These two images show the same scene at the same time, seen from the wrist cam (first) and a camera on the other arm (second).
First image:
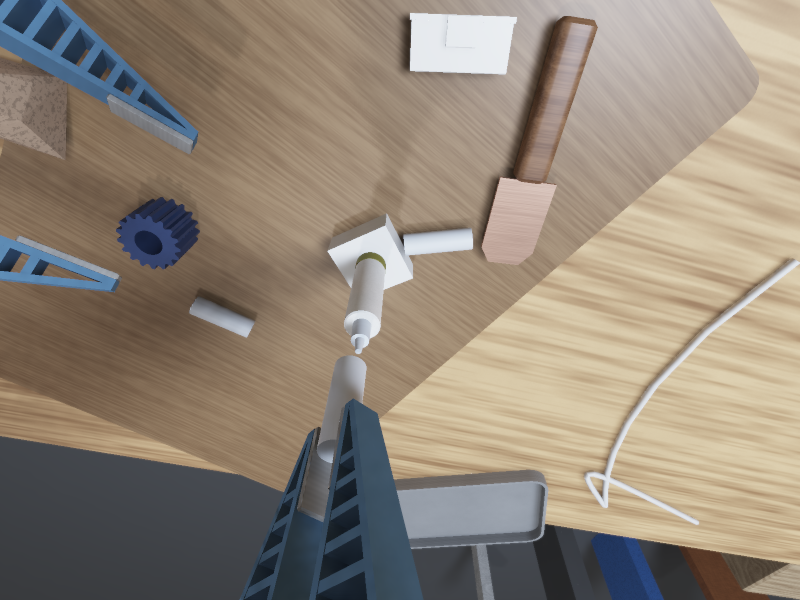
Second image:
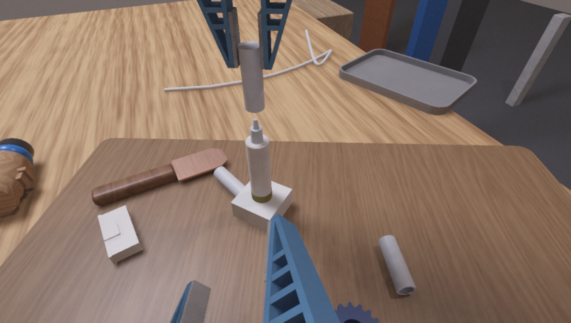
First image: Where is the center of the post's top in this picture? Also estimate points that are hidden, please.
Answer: (358, 351)
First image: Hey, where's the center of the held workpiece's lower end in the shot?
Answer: (350, 366)
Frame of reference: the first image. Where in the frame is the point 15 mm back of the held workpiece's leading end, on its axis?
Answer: (345, 399)
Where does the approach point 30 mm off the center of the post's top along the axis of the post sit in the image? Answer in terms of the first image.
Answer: (348, 415)
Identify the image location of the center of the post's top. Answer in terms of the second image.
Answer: (255, 119)
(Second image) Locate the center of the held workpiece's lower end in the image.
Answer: (254, 107)
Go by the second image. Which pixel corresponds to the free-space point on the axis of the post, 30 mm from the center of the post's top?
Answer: (251, 70)
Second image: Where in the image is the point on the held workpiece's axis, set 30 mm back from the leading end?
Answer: (250, 54)
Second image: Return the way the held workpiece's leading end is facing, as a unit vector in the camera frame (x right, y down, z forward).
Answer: [0.02, 0.74, 0.67]
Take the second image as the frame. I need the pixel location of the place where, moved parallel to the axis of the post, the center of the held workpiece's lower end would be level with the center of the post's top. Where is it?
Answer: (256, 121)
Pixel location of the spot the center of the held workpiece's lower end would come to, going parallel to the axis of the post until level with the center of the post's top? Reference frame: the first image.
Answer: (353, 350)
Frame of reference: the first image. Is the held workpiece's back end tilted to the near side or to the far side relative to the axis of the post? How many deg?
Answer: 0°
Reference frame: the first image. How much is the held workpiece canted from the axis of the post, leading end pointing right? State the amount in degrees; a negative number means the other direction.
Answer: 0
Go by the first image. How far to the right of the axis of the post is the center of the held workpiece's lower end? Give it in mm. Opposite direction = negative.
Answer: -2
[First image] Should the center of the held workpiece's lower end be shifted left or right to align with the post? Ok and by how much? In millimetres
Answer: right, 2 mm
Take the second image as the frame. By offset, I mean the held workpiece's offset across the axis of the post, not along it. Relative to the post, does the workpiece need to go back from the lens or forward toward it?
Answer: Back from the lens, 2 mm.
